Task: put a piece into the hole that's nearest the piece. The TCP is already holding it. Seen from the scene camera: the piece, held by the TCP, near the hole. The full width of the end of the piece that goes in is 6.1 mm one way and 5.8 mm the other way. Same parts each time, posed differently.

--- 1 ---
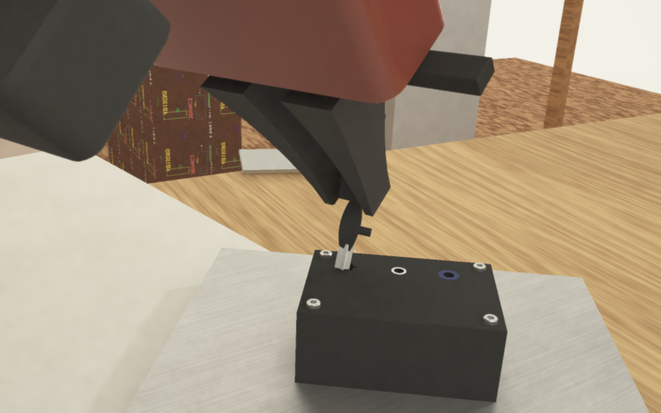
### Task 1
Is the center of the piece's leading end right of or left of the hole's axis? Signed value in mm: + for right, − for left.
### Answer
-3.4
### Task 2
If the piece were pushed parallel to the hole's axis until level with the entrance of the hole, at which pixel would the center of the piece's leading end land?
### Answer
(341, 268)

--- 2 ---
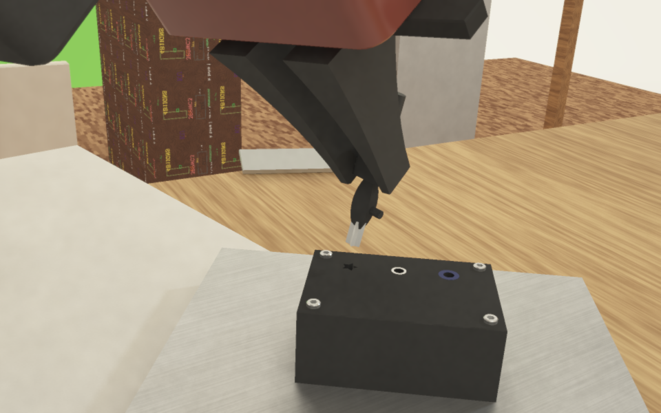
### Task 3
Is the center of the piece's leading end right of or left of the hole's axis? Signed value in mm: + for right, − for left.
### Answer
0.9
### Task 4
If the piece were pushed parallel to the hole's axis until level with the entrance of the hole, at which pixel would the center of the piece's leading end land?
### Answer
(351, 265)

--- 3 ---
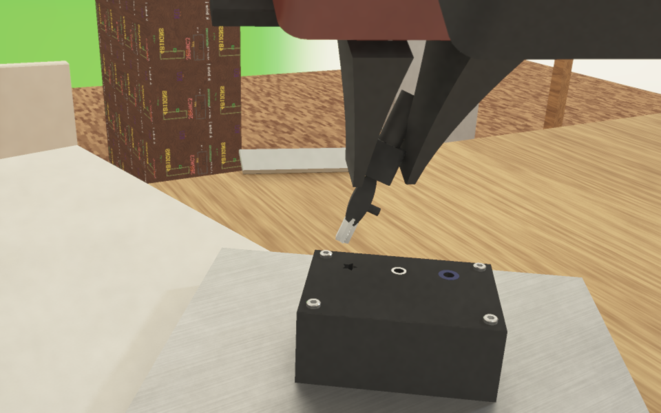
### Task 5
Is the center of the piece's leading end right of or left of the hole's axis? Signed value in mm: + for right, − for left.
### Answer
-4.1
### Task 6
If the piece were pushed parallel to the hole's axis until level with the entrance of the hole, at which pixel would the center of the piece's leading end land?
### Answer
(339, 267)

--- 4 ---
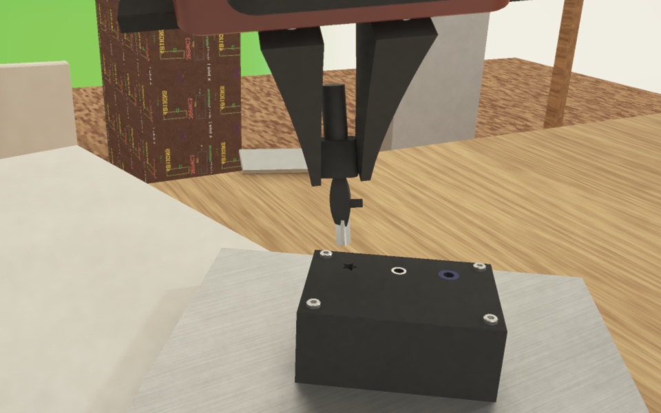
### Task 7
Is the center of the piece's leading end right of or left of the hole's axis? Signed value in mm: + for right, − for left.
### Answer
-3.1
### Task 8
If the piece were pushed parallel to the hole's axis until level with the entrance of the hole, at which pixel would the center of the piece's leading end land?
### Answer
(342, 266)

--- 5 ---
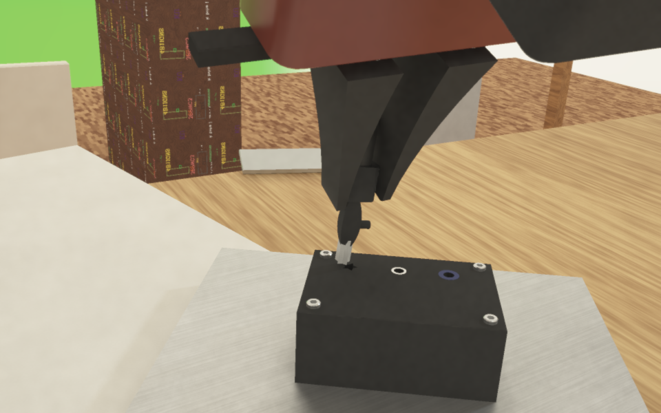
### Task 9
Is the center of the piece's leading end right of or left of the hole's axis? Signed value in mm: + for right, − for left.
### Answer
-3.2
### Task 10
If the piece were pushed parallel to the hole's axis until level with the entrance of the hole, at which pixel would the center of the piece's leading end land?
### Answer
(341, 265)

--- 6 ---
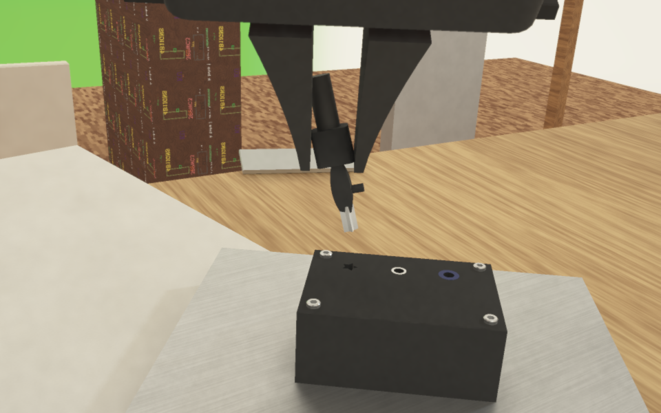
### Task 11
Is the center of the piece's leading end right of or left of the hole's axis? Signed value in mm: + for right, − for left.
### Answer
-0.4
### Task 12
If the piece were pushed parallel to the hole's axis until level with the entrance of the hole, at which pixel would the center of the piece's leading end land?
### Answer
(349, 260)

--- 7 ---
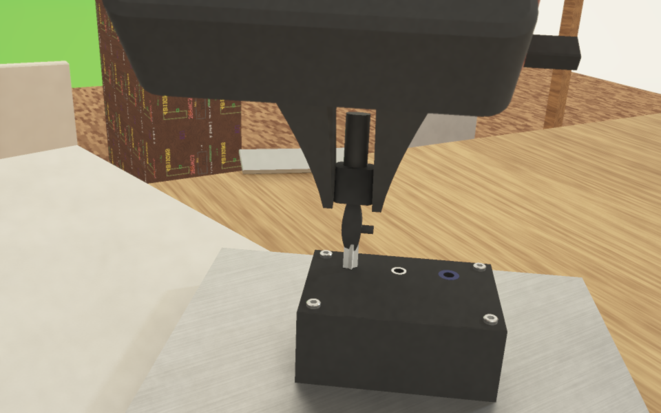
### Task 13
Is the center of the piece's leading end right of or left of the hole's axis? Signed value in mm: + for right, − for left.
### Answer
0.0
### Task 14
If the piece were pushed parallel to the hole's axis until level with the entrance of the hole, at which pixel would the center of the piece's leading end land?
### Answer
(349, 266)

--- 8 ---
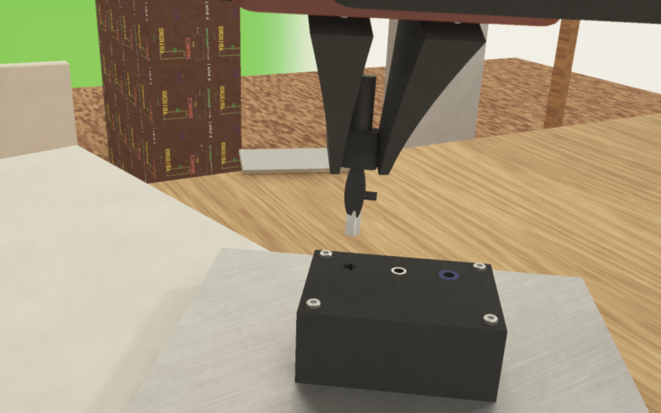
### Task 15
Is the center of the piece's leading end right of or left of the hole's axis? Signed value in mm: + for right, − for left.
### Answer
0.1
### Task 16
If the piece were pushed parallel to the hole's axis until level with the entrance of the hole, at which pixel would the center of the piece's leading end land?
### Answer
(349, 264)
